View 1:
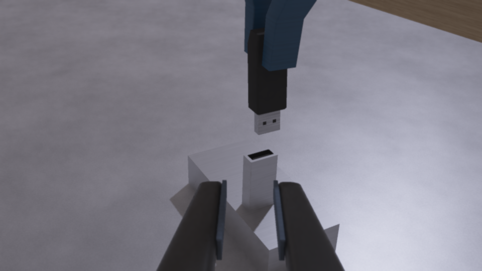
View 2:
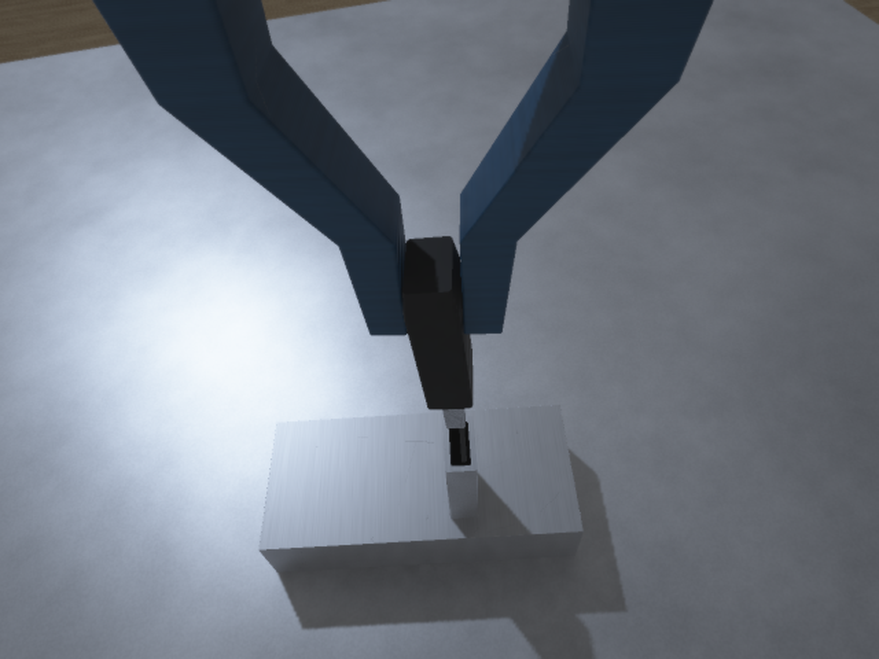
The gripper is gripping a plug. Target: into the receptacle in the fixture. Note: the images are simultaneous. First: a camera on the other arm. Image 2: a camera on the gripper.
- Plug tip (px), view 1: [267, 130]
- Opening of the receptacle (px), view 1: [260, 154]
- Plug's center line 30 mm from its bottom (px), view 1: [267, 72]
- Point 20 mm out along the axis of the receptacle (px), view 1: [262, 119]
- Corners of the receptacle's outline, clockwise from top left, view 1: [247, 155], [268, 149], [274, 153], [252, 160]
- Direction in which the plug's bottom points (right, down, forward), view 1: [0.02, 0.88, 0.47]
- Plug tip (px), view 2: [456, 406]
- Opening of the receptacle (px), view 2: [459, 443]
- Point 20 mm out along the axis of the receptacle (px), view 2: [456, 401]
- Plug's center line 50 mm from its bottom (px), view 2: [428, 264]
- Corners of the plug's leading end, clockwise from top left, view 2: [447, 386], [465, 385], [465, 428], [446, 429]
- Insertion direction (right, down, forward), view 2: [0.06, 0.62, 0.79]
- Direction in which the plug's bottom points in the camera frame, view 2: [0.12, 0.60, 0.79]
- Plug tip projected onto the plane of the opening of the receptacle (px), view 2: [457, 432]
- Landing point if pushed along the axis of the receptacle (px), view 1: [265, 152]
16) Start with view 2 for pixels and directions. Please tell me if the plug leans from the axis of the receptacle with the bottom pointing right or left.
Right
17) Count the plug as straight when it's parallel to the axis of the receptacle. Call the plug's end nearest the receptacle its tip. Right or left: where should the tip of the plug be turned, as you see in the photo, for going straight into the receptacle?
left
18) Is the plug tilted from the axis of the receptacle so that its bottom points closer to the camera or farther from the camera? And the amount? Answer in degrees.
Farther, 0.8°
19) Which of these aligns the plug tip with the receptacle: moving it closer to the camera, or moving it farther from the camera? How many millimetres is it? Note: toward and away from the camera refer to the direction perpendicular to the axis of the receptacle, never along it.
Closer, 3.2 mm
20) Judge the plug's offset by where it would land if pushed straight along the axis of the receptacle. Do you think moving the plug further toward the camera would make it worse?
No
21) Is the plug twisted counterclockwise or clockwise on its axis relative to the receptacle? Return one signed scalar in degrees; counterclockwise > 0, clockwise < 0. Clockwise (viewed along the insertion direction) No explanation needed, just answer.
-3.6
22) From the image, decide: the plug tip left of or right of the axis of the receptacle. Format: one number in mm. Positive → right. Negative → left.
-0.3
